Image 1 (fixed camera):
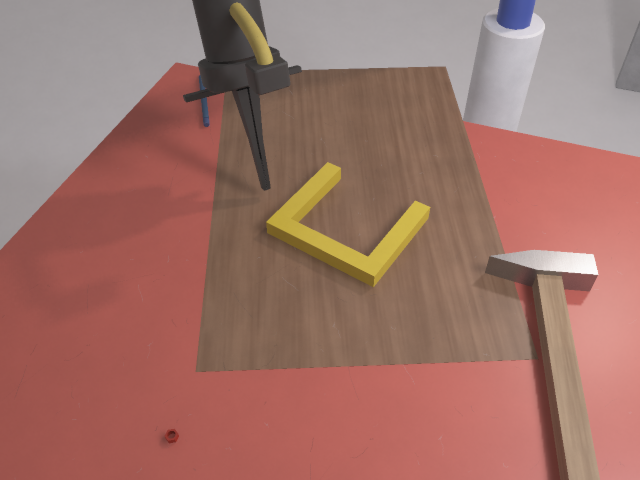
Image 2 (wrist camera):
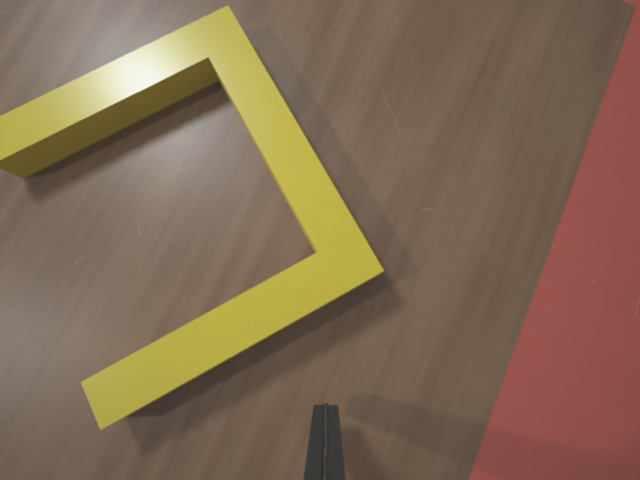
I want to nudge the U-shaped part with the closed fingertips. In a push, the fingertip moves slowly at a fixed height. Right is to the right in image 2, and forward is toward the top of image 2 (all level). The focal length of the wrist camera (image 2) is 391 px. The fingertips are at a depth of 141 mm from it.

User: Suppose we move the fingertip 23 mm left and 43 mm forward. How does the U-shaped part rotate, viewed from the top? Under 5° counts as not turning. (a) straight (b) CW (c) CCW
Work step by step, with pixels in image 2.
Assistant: The push goes from (325, 413) to (263, 291).
In image 2, it goes mostly up.
The center of mass is at (209, 185). Projected to the push's height, it's at (206, 182).
The push's line passes through the center of mass.
Pushing up, through the center of mass, slides it with almost no turn.
Answer: a

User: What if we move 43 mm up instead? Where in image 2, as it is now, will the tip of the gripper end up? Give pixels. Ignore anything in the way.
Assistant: (324, 455)

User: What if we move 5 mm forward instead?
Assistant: (325, 397)
